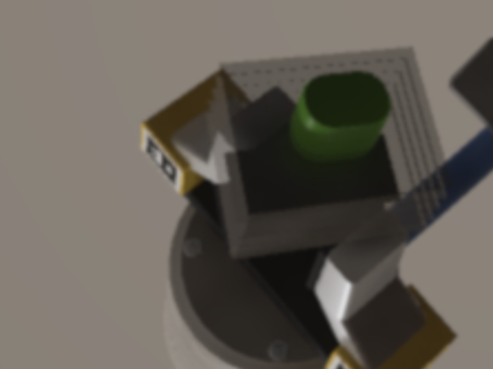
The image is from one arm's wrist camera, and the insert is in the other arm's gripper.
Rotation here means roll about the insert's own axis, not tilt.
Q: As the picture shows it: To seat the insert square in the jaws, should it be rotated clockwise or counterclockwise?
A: counterclockwise
